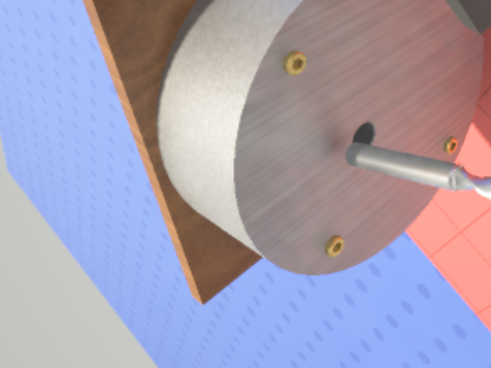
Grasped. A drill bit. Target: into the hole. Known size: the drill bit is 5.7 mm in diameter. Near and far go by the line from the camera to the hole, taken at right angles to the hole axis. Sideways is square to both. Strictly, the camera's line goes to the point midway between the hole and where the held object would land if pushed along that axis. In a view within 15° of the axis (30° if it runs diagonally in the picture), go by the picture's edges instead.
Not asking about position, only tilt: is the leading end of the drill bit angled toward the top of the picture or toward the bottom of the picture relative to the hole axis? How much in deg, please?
9° down
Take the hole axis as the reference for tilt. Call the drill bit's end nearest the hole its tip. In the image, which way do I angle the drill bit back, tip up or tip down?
Tip up
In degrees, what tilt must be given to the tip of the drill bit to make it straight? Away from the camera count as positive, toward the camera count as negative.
-11°
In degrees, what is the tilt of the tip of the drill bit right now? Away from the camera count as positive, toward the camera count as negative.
+11°
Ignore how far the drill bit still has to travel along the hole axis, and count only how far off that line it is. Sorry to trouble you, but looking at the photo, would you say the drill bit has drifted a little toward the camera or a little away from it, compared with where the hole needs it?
toward
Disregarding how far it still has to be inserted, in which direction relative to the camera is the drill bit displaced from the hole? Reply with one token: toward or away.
toward
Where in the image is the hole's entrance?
(364, 137)
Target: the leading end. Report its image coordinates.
(353, 153)
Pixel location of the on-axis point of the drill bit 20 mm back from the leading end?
(410, 167)
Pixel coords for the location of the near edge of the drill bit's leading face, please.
(346, 150)
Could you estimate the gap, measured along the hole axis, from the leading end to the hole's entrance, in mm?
3.0
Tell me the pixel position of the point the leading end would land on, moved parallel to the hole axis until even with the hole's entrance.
(344, 149)
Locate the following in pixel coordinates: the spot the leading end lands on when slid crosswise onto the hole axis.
(372, 141)
